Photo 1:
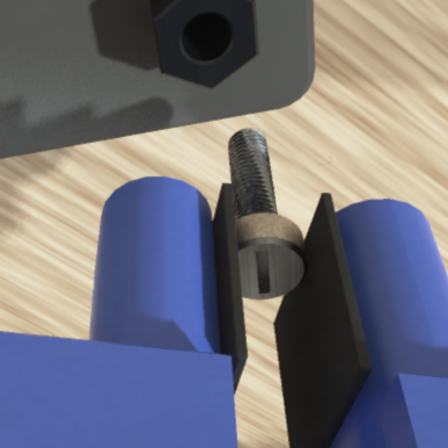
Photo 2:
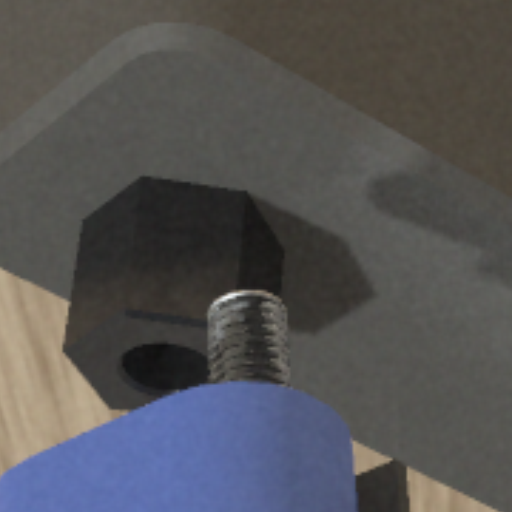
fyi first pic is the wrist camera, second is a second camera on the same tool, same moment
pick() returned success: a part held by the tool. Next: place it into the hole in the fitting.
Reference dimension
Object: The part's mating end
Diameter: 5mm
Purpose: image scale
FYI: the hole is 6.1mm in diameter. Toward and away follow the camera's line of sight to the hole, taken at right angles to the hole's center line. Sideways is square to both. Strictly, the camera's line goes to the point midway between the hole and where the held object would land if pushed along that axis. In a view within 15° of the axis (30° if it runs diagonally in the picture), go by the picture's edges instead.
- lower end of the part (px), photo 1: x=247, y=143
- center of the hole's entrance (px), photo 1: x=206, y=38
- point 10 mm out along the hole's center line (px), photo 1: x=215, y=73
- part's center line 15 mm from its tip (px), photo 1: x=256, y=220
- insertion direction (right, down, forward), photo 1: [0.04, -0.63, 0.77]
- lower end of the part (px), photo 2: x=247, y=311
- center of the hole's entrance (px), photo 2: x=167, y=371
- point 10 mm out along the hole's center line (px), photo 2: x=151, y=502
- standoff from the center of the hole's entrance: 0.33 cm
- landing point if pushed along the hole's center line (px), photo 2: x=251, y=267
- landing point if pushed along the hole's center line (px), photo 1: x=243, y=130

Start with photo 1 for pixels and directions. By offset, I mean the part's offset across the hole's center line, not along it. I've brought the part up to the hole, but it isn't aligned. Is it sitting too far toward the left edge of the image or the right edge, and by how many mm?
The right edge, 1.4 mm

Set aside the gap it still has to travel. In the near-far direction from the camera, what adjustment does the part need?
Move it nearer the camera.

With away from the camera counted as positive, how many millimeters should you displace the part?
-13.7 mm

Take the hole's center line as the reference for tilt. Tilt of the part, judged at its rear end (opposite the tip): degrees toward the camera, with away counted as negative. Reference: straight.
-5.2°

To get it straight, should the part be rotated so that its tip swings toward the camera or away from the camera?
Away from the camera

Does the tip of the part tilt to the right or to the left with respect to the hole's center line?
right

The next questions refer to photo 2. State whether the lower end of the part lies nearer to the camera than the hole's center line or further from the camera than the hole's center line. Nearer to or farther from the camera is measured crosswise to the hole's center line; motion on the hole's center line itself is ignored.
nearer

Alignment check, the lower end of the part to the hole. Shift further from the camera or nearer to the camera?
further
